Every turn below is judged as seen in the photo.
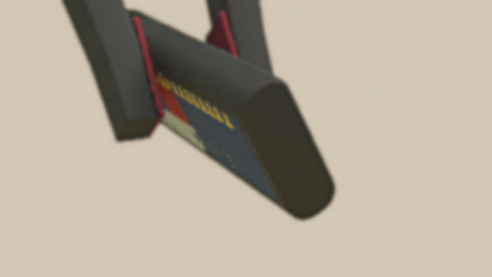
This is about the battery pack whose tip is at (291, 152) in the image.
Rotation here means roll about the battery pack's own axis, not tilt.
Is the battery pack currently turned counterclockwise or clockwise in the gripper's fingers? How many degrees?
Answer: 28 degrees counterclockwise
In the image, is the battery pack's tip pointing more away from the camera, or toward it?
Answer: toward
